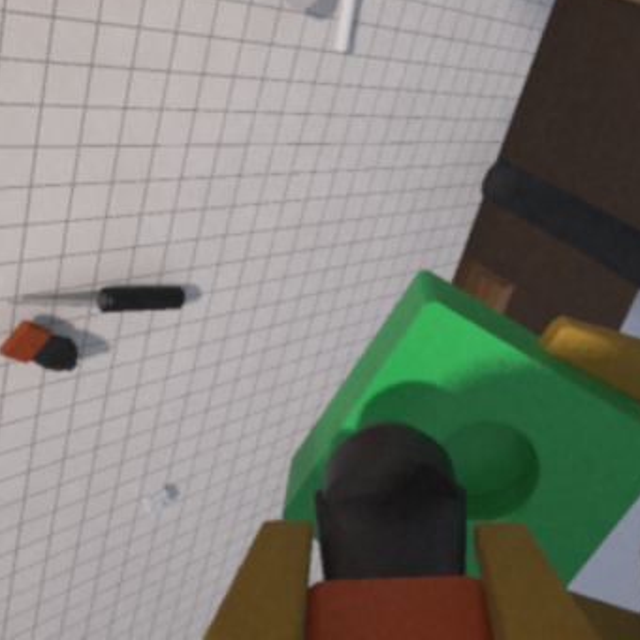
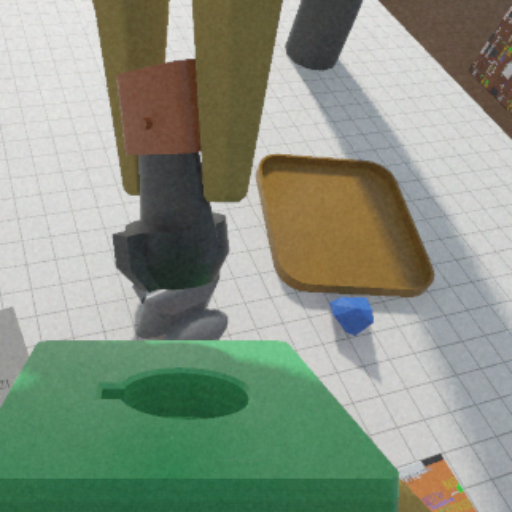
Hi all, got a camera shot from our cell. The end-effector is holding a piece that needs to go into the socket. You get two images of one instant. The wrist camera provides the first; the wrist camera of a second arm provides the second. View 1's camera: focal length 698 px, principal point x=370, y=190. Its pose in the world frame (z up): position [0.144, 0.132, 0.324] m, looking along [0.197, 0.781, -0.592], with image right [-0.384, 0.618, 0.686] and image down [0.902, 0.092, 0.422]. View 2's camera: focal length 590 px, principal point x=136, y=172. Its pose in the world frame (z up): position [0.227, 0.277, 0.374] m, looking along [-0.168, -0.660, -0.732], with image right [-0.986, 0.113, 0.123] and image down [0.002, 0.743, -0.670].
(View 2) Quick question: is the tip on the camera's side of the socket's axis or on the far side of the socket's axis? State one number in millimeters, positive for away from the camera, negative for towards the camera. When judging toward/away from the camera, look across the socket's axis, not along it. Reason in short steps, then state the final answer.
View 2: tip at x=181, y=279, socket at x=184, y=390
View 1: tip at x=387, y=455, socket at x=485, y=475
Let g be the gap along the axis, d the offset away from view 2's camera, and s the offset to the right in view 2
s ≈ -0.5 mm
In view 2 it looks 19.7 mm out along the axis: 0.93 g + 0.36 d = 19.7
In view 1 it looks -5.9 mm out along the axis: 0.59 g - 0.64 d - 0.49 s = -5.9
Solving: g = 12.9 mm, d = 21.5 mm
Answer: 21.5
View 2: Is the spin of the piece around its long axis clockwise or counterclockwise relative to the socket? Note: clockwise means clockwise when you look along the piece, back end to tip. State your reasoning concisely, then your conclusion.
Across its tip, its midline runs from x=149, y=289 to x=211, y=269
Matched to the socket, that would run from x=141, y=283 to x=221, y=274
So it's rolled about 34° counterclockwise
Answer: counterclockwise
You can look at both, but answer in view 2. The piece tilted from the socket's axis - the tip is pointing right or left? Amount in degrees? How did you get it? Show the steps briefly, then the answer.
Tip at x=181, y=279
30 mm back along its center line: x=163, y=120
If it were straight, that would be at x=181, y=119
The difference has a component of 17.6 px left
At about 5.39 px/mm, that's 17.6 / 5.39 = 3.3 mm
Its back end leans asin(3.3 / 30) = 6° that way, so its tip points right
Answer: right, 6 degrees
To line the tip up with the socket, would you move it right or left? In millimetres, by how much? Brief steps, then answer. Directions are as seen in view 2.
Tip at x=181, y=279, socket at x=184, y=390
Gap along the axis ≈ 13.0 mm
Pushed straight in, it lands at x=181, y=347
Its miss has a component of 2.9 px left
Scale that way ≈ 5.89 px/mm
Offset = 2.9 / 5.89 = 0.5 mm
Answer: right, 0.5 mm
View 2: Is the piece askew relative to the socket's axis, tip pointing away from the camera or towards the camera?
away
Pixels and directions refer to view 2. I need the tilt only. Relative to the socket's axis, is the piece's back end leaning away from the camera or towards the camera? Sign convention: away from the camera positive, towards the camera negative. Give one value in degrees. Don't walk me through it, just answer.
-5
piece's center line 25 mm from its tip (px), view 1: x=396, y=606
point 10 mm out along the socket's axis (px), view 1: x=496, y=513
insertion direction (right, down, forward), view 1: [-0.01, -0.22, 0.98]
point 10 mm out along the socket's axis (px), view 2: x=184, y=325
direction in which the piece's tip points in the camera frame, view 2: [0.12, 0.99, 0.09]
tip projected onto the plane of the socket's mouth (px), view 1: x=385, y=410
